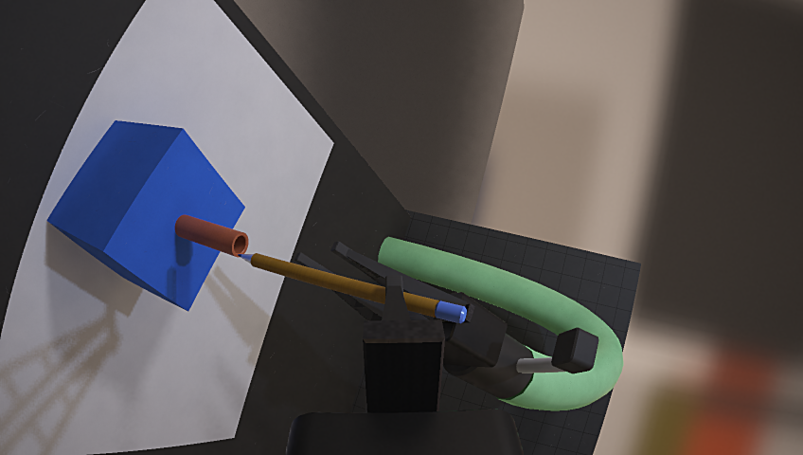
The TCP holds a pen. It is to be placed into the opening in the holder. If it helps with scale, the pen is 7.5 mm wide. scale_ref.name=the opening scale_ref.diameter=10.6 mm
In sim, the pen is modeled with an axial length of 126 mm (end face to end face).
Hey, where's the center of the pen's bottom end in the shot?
[238, 254]
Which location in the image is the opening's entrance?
[240, 244]
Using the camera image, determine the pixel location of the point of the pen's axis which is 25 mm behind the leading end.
[272, 265]
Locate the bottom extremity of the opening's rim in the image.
[237, 253]
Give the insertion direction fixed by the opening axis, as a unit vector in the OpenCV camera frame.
[-0.92, -0.21, 0.33]
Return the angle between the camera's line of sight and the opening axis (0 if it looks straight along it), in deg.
51
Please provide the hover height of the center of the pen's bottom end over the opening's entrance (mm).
8.2
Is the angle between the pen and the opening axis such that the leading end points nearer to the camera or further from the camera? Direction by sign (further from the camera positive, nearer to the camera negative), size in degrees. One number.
3
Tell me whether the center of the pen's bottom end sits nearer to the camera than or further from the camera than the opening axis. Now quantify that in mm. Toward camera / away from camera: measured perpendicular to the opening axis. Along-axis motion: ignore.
9.4 mm nearer
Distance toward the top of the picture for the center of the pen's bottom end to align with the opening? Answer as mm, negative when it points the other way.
5.7
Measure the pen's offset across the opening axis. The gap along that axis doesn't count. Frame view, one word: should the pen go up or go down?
up
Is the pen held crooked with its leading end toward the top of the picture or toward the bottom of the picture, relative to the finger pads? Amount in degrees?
0 degrees
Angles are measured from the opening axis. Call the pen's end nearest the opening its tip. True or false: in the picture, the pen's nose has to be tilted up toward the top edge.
True
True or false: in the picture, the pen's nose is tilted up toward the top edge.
False
